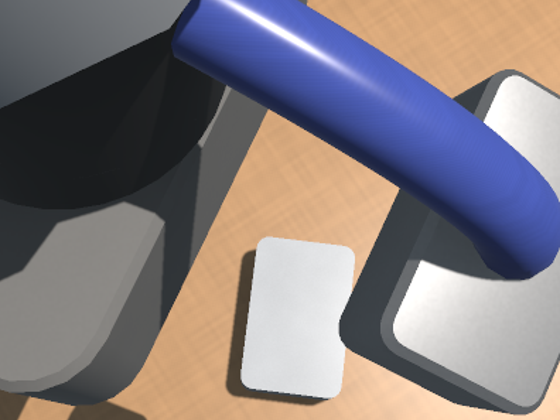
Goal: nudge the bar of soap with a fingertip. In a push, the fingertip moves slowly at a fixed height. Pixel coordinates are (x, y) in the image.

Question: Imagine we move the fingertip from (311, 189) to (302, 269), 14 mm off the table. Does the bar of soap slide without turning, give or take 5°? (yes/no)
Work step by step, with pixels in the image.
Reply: In the image, it goes mostly down.
The center of mass is at (297, 319).
The push's line passes through the center of mass.
Pushing down, through the center of mass, slides it with almost no turn.
Answer: yes
